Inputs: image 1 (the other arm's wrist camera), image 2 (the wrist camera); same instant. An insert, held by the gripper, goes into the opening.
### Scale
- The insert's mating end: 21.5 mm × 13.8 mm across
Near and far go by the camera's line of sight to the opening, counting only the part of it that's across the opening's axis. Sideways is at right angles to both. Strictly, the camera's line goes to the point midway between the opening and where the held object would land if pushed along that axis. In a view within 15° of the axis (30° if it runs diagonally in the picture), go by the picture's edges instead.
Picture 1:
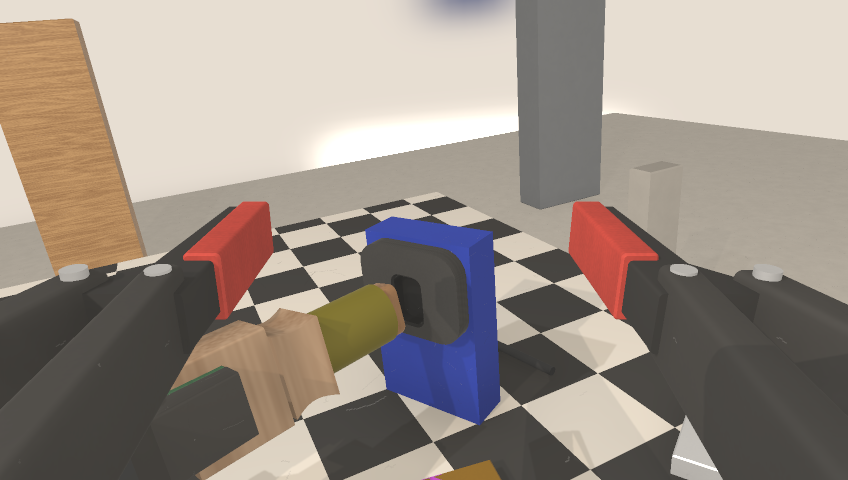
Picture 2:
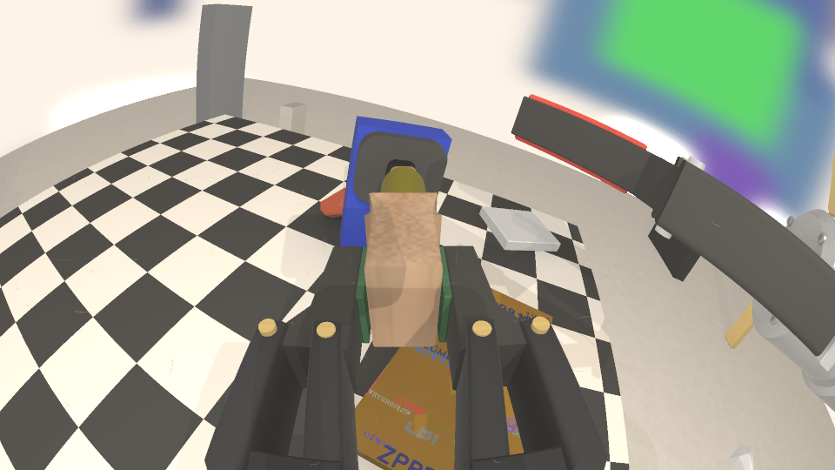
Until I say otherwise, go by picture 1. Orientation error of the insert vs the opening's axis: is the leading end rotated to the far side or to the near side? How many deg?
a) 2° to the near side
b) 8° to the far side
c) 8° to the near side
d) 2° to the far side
c

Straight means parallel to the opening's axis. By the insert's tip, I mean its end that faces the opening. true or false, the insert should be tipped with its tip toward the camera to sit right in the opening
false

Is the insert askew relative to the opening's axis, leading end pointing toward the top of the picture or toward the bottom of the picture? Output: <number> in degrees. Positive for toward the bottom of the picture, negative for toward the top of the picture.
6

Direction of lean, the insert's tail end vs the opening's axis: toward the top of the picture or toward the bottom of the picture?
up

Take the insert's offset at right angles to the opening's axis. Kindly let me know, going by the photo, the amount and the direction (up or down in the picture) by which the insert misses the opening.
Up, 2.0 mm

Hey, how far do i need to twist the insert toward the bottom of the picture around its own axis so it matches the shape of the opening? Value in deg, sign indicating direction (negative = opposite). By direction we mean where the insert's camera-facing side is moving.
12

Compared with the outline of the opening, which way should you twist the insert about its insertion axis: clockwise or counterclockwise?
Twist it clockwise.

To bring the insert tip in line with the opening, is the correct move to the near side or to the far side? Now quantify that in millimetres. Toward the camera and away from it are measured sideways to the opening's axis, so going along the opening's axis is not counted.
1.7 mm to the far side

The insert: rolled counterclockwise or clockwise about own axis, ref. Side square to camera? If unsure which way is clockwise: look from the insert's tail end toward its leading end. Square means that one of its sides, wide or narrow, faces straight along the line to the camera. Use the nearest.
clockwise
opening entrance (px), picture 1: (407, 301)
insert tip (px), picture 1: (390, 306)
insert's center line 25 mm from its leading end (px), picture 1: (342, 332)
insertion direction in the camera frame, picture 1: [0.58, -0.34, 0.74]
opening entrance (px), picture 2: (398, 179)
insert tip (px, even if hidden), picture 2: (403, 184)
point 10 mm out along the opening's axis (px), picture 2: (401, 187)
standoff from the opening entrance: 11.0 mm
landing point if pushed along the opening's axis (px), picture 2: (399, 175)
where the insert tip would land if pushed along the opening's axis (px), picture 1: (406, 295)

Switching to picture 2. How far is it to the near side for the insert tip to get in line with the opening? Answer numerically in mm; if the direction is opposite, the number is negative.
-2.2

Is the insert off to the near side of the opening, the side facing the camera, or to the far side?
near
